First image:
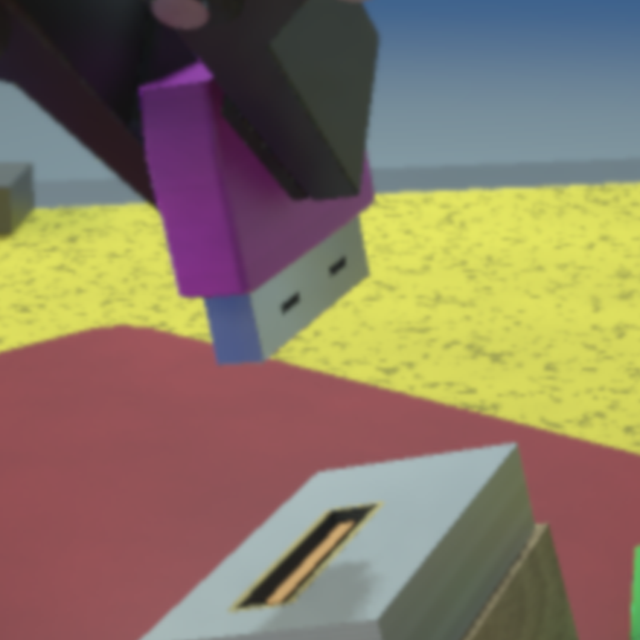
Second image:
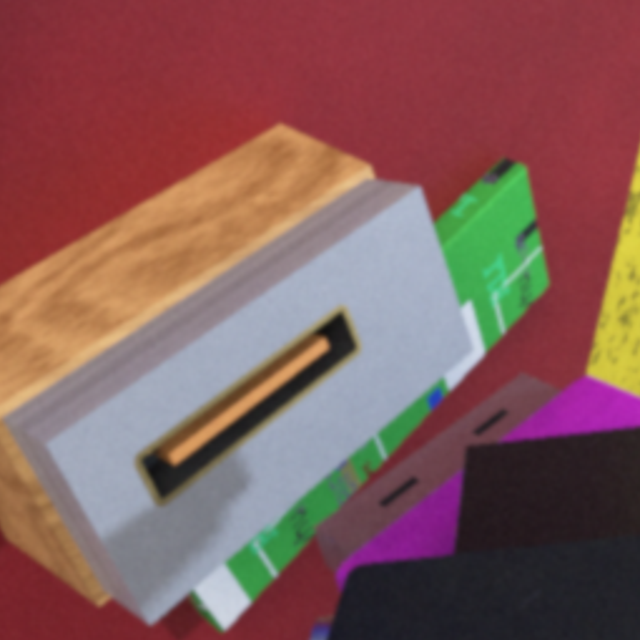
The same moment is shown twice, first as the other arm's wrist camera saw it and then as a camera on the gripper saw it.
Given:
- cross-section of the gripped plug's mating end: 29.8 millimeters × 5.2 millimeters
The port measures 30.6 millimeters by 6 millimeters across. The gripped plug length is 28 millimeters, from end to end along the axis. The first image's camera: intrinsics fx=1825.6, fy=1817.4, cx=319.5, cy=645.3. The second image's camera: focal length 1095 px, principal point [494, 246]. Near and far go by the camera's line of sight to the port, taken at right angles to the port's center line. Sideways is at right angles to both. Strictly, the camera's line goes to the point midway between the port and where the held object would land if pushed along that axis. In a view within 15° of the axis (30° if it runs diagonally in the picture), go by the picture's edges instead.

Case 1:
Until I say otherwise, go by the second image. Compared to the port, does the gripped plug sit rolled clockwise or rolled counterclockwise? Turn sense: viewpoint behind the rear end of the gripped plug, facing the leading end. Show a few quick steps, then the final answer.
Across its leading end, its midline runs from [318, 546] to [524, 390]
Matched to the port, that would run from [320, 552] to [523, 384]
So it's rolled about 3° clockwise
So: Clockwise

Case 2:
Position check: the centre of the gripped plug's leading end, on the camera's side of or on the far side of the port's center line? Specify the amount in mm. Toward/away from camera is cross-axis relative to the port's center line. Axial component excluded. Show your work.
The second image: leading end at [429, 462], port at [257, 399]
The first image: leading end at [298, 318], port at [310, 553]
Let g be the gap along the axis, d the offset away from the second image's camera, and s the offset downward in the second image
s ≈ -0.7 mm
In the second image it looks 19.3 mm out along the axis: 0.61 g + 0.79 d = 19.3
In the first image it looks 24.3 mm out along the axis: 0.96 g + 0.06 d - 0.28 s = 24.3
Solving: g = 24.8 mm, d = 5.3 mm
So: Far side, 5.3 mm

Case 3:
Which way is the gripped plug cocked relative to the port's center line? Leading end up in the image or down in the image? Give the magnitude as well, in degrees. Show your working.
Leading end at [429, 462]
10 mm back along its center line: [494, 499]
If it were straight, that would be at [496, 490]
The difference has a component of 9.9 px down in the image
At about 10.22 px/mm, that's 9.9 / 10.22 = 1.0 mm
Its rear end leans asin(1.0 / 10) = 6° that way, so its leading end points up in the image
So: Up, 6°
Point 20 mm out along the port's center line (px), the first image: [264, 377]
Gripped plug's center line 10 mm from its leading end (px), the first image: [279, 225]
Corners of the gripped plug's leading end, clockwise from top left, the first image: [217, 366], [328, 280], [371, 276], [264, 363]
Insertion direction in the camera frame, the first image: [0.24, 0.91, 0.33]
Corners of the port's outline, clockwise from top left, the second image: [139, 459], [342, 309], [357, 348], [161, 501]
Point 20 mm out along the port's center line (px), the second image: [364, 443]
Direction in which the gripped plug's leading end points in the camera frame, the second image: [-0.69, -0.24, 0.68]
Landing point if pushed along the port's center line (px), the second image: [291, 407]
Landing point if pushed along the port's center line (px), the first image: [354, 537]

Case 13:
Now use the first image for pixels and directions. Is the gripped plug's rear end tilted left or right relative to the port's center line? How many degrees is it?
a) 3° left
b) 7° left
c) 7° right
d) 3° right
d

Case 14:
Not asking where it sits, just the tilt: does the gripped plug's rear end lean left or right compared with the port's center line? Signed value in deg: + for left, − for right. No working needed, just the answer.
-3
